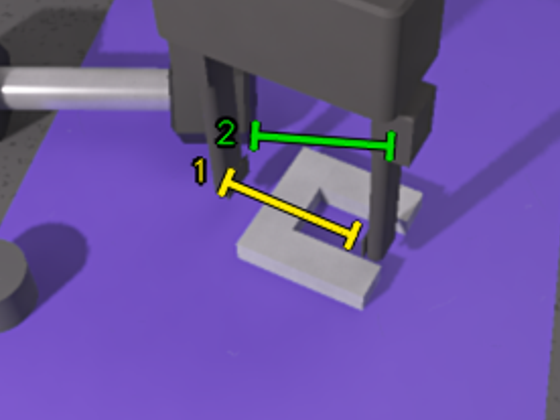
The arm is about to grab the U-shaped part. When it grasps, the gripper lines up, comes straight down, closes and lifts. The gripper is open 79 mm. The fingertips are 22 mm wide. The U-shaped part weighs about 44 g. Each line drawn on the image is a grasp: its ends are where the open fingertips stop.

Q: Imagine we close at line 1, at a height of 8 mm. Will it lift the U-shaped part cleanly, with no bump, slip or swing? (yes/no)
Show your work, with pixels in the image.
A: Open fingertips: (226, 182) and (352, 235)
Way in: clear.
The fingers overlap it by 4 mm from their tips.
Width at the pads: 21 mm
Once gripped, the pads press on it head-on.
Weight: about 44 g
Center of mass: (324, 221), 21 mm horizontally from the middle of where it's gripped
The pads can hold that.
Answer: yes
